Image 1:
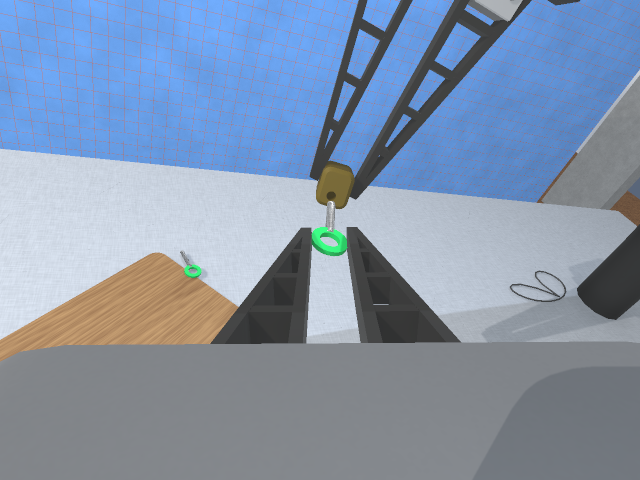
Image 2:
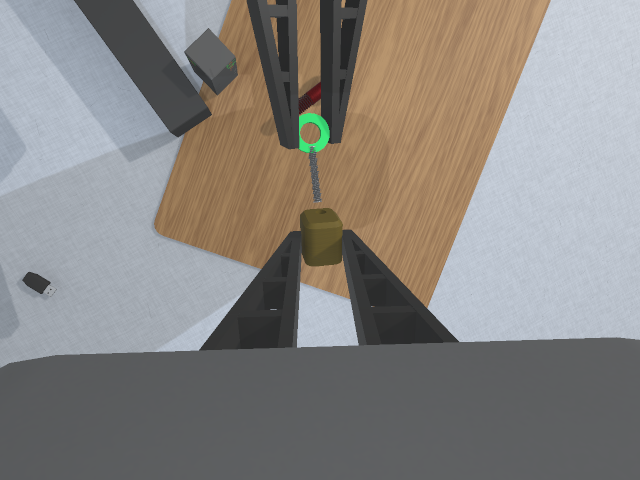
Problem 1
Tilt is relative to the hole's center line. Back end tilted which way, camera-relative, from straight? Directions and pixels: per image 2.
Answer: Away from the camera.
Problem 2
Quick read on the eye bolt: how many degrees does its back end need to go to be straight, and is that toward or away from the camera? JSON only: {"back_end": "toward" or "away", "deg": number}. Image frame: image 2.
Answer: {"back_end": "toward", "deg": 17}
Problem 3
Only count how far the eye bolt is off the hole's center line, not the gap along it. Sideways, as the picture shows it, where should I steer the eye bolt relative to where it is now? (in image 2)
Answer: Further right
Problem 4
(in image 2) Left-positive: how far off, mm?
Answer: 1.4 mm
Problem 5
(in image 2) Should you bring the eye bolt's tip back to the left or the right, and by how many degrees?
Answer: The left, 6°
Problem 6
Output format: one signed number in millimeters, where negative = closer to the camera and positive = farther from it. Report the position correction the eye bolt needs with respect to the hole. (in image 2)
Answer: -2.8
